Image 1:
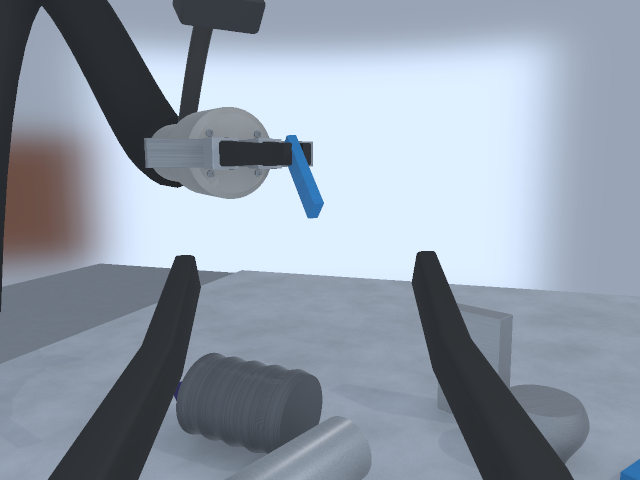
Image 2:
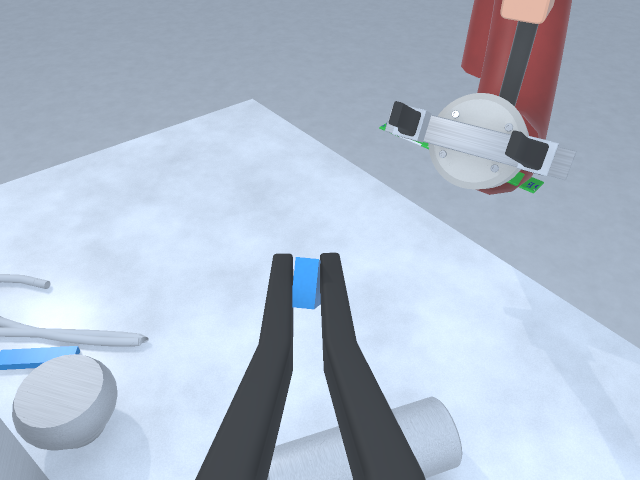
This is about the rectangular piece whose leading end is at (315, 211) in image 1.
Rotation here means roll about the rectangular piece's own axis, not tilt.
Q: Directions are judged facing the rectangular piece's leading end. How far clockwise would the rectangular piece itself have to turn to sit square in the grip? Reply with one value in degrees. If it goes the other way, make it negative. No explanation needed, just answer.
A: 6.5
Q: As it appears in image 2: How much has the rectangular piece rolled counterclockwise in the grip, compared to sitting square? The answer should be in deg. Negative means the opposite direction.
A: -6.5
